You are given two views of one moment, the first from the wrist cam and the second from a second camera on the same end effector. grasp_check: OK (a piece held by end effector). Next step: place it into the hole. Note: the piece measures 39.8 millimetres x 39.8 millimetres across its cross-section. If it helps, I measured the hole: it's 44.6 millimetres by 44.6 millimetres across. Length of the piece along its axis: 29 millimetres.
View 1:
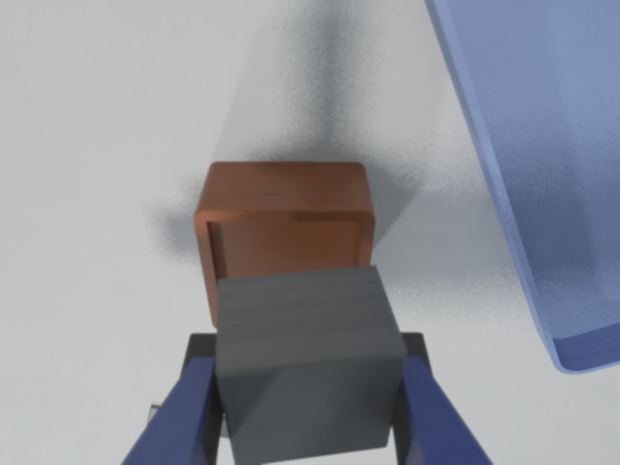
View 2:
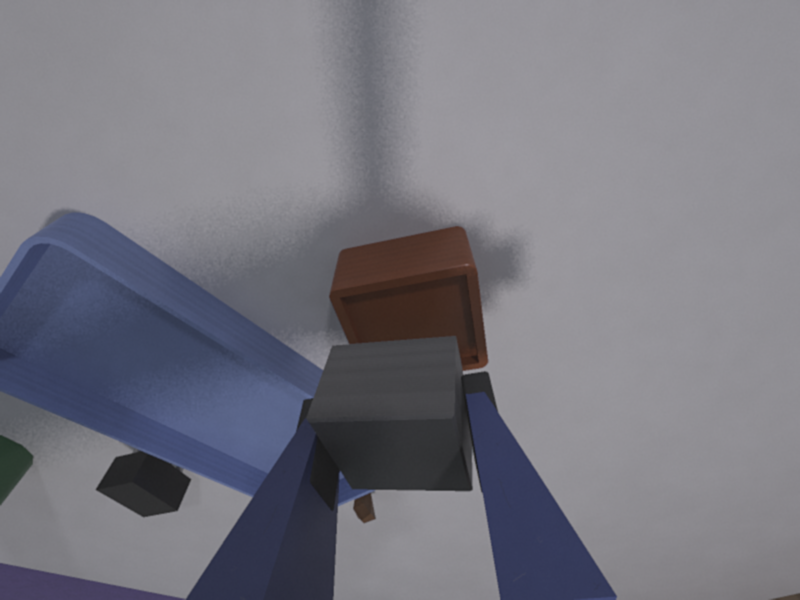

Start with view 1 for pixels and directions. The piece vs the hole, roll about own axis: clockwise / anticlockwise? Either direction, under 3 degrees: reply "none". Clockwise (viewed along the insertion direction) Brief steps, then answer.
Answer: Across its leading end, its midline runs from (229, 329) to (366, 315)
Matched to the hole, that would run from (229, 329) to (366, 315)
So it's rolled about 0°
Answer: none
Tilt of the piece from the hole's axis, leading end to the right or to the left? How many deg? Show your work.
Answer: Leading end at (298, 322)
20 mm back along its center line: (308, 385)
If it were straight, that would be at (297, 385)
The difference has a component of 10.6 px to the right
At about 4.09 px/mm, that's 10.6 / 4.09 = 2.6 mm
Its rear end leans asin(2.6 / 20) = 7° that way, so its leading end points to the left
Answer: left, 7 degrees
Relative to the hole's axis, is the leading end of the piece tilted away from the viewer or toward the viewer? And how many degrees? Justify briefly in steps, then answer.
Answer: Leading end at (298, 322)
20 mm back along its center line: (308, 385)
If it were straight, that would be at (297, 385)
The difference has a component of 0.3 px toward the viewer
At about 2.39 px/mm, that's 0.3 / 2.39 = 0.1 mm
Its rear end leans asin(0.1 / 20) = 0° that way
Answer: 0 degrees
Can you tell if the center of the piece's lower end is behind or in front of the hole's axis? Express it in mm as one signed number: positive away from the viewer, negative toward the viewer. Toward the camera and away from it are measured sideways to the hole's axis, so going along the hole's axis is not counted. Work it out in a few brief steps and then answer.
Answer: View 1: leading end at (298, 322), hole at (286, 278)
View 2: leading end at (405, 380), hole at (414, 332)
Let g be the gap along the axis, d the offset away from view 1's camera, and s the offset to the right in view 1
s ≈ 4.1 mm
In view 1 it looks 12.2 mm out along the axis: 0.69 g + 0.72 d - 0.01 s = 12.2
In view 2 it looks 16.0 mm out along the axis: 0.68 g - 0.73 d + 0.09 s = 16.0
Solving: g = 20.3 mm, d = -2.5 mm
Answer: -2.5
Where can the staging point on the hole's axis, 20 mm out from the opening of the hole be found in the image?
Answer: (283, 327)
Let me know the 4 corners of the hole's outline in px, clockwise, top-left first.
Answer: (206, 221), (362, 221), (352, 325), (222, 324)
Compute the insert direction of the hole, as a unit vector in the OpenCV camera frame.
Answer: [-0.01, -0.62, 0.78]
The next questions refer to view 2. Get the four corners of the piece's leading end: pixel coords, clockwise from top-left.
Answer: (335, 345), (453, 336), (468, 411), (368, 414)
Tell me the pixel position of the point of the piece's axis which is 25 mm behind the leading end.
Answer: (396, 447)
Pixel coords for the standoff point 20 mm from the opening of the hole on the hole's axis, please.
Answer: (416, 373)
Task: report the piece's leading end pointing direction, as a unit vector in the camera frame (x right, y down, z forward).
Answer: [0.12, -0.64, 0.76]
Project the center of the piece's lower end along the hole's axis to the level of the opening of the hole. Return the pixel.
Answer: (405, 339)
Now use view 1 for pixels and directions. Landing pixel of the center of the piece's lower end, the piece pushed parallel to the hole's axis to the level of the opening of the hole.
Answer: (299, 272)
